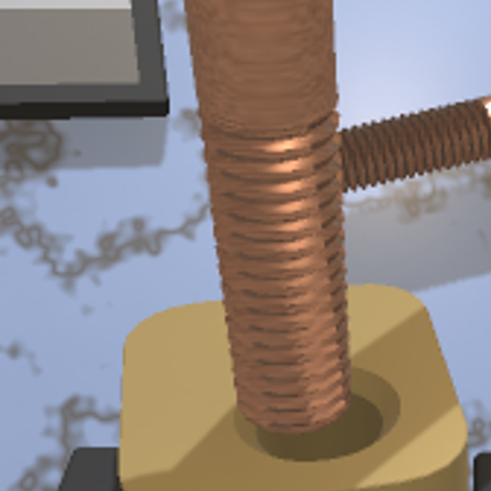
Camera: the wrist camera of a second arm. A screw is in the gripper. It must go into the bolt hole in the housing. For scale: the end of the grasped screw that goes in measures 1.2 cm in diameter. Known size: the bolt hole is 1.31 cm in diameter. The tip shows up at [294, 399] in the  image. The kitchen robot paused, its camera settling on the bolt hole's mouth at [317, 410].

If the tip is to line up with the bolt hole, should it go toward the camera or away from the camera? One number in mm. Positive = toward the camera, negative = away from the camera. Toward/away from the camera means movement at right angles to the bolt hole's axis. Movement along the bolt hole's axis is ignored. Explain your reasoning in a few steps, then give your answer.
Tip at [294, 399], bolt hole at [317, 410]
Gap along the axis ≈ 0.6 mm
Pushed straight in, it lands at [295, 404]
Its miss has a component of 8.2 px away from the camera
Scale that way ≈ 5.57 px/mm
Offset = 8.2 / 5.57 = 1.5 mm
Final answer: 1.5

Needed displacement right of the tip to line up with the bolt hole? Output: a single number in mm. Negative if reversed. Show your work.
Tip at [294, 399], bolt hole at [317, 410]
Gap along the axis ≈ 0.6 mm
Pushed straight in, it lands at [295, 404]
Its miss has a component of 21.0 px left
Scale that way ≈ 9.8 px/mm
Offset = 21.0 / 9.8 = 2.1 mm
Final answer: 2.1

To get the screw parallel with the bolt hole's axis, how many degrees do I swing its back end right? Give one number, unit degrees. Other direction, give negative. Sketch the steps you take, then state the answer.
Tip at [294, 399]
30 mm back along its center line: [270, 127]
If it were straight, that would be at [254, 116]
The difference has a component of 14.6 px right
At about 11.76 px/mm, that's 14.6 / 11.76 = 1.2 mm
Its back end leans asin(1.2 / 30) = 2° that way, so its tip points left
Final answer: -2

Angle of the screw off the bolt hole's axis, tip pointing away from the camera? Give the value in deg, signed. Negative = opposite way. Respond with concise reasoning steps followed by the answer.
If it were straight, the screw would be seen about 56° from end-on
It's seen about 51° from end-on
Its back end leans 56 - 51 = 5° toward the camera, so its tip points away from the camera
Final answer: 5

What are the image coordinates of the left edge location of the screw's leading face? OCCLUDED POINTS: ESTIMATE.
[238, 404]

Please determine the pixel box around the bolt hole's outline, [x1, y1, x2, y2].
[253, 374, 381, 448]

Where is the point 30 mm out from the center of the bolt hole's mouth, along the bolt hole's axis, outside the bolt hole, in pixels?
[281, 128]
